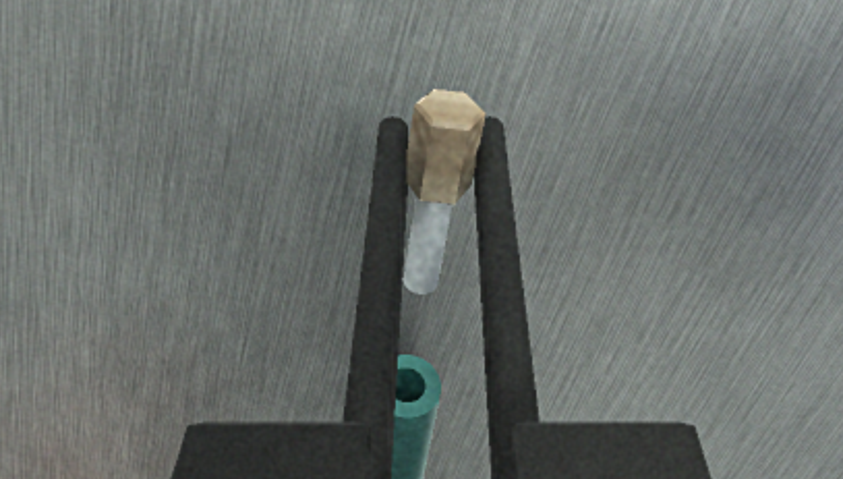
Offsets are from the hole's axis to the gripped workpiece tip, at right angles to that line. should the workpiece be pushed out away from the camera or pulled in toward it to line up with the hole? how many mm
pulled in toward the camera, 2.5 mm
